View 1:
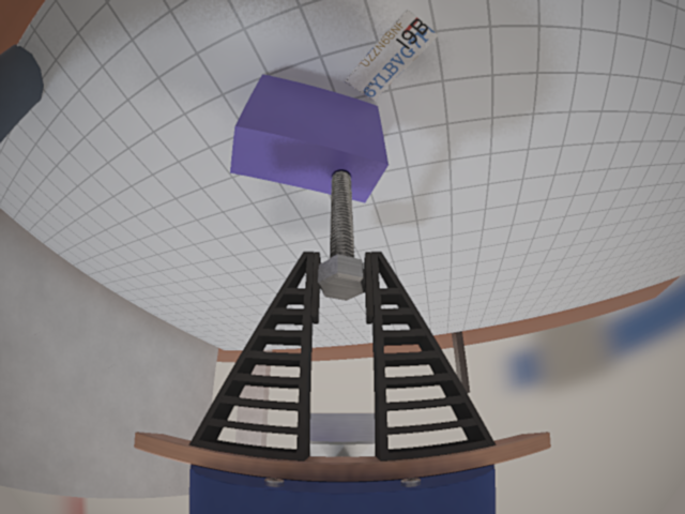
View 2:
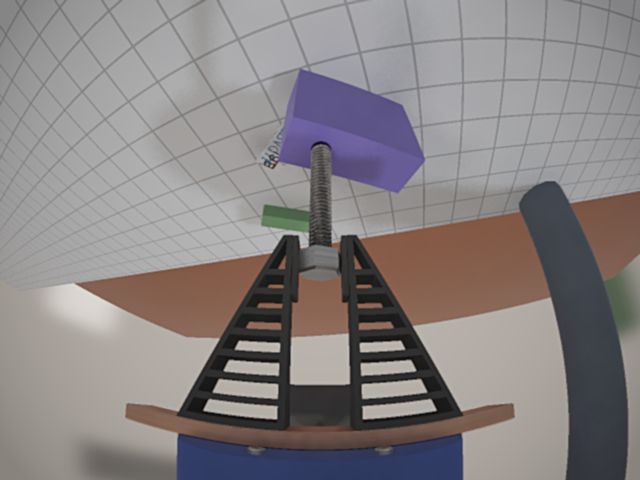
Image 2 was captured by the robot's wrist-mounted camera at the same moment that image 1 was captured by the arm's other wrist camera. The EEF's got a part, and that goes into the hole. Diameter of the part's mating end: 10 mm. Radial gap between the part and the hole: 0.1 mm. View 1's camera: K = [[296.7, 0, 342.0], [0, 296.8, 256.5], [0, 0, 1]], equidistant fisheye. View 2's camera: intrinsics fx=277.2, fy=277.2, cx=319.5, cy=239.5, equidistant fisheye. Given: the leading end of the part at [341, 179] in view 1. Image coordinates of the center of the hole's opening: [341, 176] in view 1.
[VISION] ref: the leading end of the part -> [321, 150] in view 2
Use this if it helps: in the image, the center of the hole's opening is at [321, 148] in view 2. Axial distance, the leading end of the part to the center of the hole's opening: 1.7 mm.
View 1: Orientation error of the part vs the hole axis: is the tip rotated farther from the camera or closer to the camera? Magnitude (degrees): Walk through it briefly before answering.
Tip at [341, 179]
50 mm back along its center line: [342, 256]
If it were straight, that would be at [341, 265]
The difference has a component of 8.1 px closer to the camera
At about 1.35 px/mm, that's 8.1 / 1.35 = 6.0 mm
Its tail end leans asin(6.0 / 50) = 7° that way, so its tip points farther from the camera
So: farther, 7°
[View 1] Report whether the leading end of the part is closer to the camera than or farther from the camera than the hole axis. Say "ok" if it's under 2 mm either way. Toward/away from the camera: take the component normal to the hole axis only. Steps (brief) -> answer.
View 1: tip at [341, 179], hole at [341, 176]
View 2: tip at [321, 150], hole at [321, 148]
Let g be the gap along the axis, d the offset away from view 1's camera, and s the offset to the right in view 1
s ≈ -0.1 mm
In view 1 it looks 1.2 mm out along the axis: 0.67 g + 0.74 d = 1.2
In view 2 it looks 1.0 mm out along the axis: 0.63 g - 0.78 d - 0.01 s = 1.0
Solving: g = 1.7 mm, d = 0.1 mm
So: ok
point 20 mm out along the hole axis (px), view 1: [341, 205]
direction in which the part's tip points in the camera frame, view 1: [-0.01, -0.77, 0.63]
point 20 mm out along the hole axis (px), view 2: [321, 176]
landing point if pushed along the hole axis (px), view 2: [321, 148]
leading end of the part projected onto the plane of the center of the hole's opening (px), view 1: [341, 176]
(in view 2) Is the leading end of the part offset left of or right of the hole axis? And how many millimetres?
right, 0.1 mm
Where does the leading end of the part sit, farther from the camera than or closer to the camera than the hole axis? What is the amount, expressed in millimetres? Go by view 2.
closer, 0.1 mm
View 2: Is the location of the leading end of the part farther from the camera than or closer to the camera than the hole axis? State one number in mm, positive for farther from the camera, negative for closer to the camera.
-0.1
